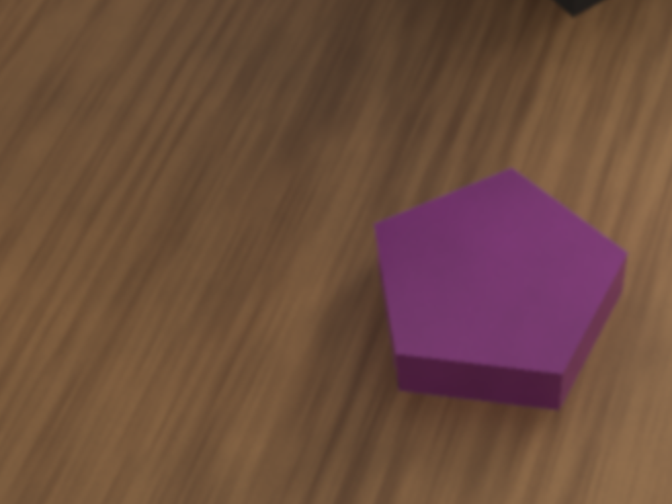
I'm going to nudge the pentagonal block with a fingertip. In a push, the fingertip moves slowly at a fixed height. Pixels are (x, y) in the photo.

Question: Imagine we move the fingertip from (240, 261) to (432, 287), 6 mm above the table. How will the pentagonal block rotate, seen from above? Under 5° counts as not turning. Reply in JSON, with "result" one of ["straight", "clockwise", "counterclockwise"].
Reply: {"result": "straight"}
